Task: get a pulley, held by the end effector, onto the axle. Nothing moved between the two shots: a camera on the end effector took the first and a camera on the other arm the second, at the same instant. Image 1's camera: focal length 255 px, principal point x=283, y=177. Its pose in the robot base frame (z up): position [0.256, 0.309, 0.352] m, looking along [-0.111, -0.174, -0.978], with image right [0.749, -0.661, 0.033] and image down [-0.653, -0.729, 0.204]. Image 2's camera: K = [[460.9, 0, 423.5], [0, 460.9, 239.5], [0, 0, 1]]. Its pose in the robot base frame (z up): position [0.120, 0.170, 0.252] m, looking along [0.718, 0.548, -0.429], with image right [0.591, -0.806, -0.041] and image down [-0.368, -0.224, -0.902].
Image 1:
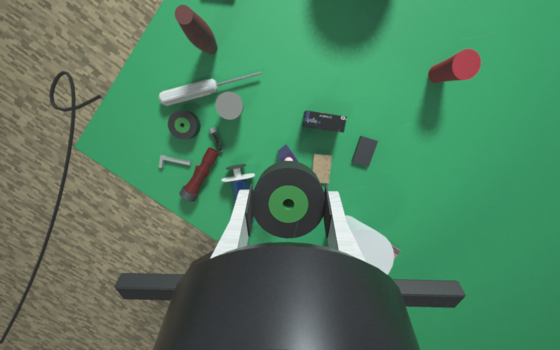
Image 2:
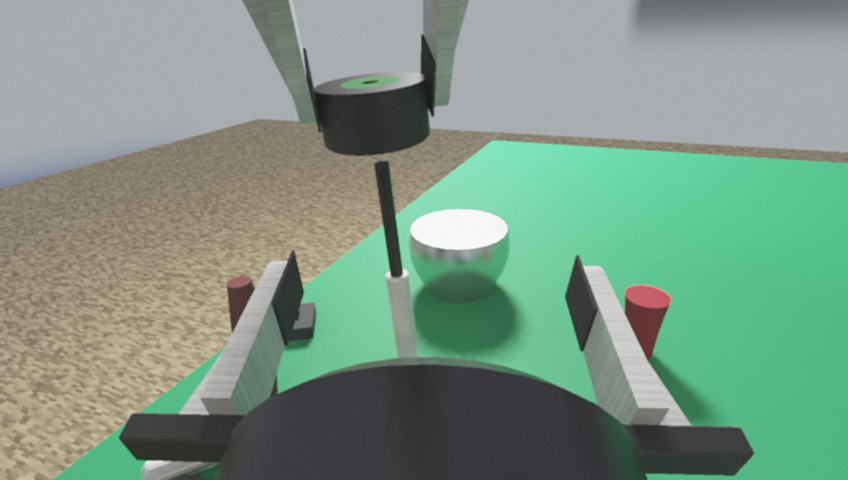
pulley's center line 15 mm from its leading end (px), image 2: x=371, y=94
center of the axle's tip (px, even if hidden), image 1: x=287, y=198
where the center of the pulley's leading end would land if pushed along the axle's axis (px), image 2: x=380, y=158
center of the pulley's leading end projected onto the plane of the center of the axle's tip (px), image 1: x=288, y=188
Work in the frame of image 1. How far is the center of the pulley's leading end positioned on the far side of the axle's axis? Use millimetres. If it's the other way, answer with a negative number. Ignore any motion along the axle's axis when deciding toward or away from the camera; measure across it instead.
-5.8
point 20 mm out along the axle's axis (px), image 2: x=373, y=103
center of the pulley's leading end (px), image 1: x=288, y=192
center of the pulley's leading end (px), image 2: x=377, y=139
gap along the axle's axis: 6.7 mm
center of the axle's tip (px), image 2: x=381, y=163
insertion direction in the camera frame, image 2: [0.09, 0.87, 0.48]
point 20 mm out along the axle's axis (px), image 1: x=287, y=211
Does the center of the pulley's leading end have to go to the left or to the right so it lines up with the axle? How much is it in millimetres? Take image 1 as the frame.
left, 0.4 mm
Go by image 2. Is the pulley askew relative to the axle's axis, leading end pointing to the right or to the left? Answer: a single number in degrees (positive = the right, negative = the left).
0
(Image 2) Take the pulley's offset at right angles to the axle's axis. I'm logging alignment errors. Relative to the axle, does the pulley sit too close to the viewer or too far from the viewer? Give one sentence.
It sits too far from the viewer.
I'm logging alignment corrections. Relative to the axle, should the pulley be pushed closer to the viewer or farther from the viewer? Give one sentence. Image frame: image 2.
It should be pushed closer to the viewer.
